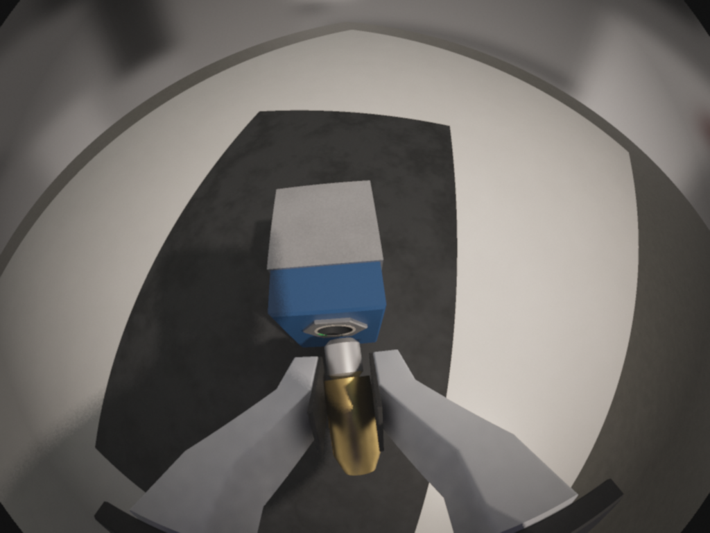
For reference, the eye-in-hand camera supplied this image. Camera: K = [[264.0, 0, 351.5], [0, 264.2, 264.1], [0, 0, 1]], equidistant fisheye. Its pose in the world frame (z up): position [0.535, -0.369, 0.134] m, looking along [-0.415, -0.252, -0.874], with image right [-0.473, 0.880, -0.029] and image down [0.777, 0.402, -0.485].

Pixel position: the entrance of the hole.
[335, 330]

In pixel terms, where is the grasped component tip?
[341, 340]

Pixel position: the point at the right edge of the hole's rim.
[353, 329]

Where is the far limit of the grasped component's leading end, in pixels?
[341, 342]

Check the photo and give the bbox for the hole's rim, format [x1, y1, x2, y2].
[317, 325, 352, 335]

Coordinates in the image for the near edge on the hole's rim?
[334, 325]

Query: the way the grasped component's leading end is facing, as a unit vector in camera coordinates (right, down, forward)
[-0.14, -0.89, 0.43]

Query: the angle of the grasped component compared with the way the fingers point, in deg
55 degrees

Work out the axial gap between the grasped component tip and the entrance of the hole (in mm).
3.7 mm

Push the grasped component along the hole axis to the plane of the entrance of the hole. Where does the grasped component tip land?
[340, 330]

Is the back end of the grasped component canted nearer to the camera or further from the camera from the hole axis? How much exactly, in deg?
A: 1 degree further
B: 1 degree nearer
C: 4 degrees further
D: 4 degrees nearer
C

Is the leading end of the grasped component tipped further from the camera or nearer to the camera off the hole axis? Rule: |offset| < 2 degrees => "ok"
Nearer

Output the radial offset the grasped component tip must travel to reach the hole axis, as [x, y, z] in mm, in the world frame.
[1.1, -1.7, -0.1]

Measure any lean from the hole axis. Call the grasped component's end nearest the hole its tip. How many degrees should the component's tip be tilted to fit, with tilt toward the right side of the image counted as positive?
4°

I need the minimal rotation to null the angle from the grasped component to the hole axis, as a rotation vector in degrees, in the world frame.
[2, -3, -3]

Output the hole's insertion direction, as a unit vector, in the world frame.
[-0.84, -0.54, 0.00]
